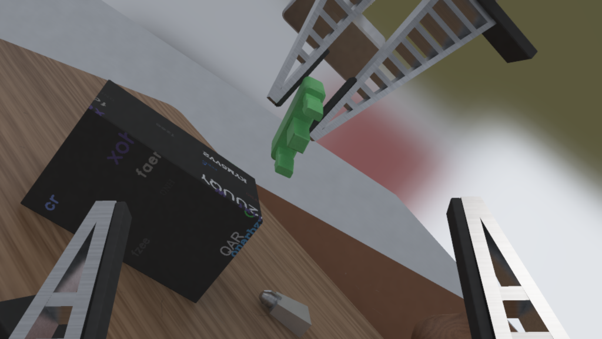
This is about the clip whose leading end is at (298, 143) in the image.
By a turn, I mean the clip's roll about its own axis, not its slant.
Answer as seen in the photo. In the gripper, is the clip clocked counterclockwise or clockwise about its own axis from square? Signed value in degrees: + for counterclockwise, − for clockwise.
19.1
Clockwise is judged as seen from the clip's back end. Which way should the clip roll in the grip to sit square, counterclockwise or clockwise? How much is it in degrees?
19.1 degrees counterclockwise
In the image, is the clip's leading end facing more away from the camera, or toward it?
Toward
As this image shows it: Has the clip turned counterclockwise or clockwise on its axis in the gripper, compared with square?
Counterclockwise
